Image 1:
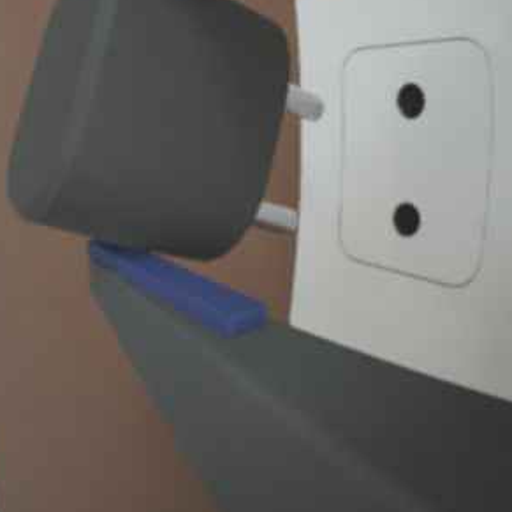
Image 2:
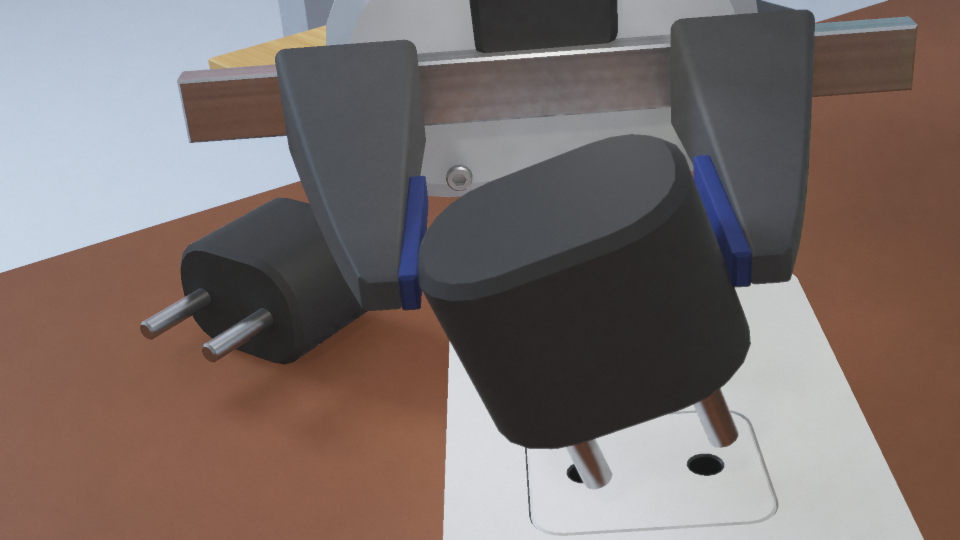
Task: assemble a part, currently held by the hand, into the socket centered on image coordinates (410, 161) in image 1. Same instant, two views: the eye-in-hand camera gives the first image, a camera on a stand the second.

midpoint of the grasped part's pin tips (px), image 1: (304, 166)
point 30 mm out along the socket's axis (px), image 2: (641, 302)
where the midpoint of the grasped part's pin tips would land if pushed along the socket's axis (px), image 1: (345, 160)
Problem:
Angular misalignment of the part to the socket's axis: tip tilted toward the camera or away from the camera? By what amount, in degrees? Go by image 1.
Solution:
toward, 1°
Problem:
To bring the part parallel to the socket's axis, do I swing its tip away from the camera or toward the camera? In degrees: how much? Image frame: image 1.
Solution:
away, 1°
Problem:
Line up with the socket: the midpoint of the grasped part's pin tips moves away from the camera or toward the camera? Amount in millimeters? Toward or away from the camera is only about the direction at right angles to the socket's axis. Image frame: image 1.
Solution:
toward, 13.9 mm
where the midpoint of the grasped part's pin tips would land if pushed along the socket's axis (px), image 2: (662, 525)
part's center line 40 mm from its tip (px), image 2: (561, 242)
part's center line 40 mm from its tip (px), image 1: (91, 91)
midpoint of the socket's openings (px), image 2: (645, 468)
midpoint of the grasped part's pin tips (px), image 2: (661, 460)
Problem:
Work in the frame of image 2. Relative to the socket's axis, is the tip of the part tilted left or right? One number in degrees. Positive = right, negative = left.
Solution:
18
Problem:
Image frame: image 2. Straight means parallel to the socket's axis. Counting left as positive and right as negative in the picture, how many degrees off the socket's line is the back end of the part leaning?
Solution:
18°
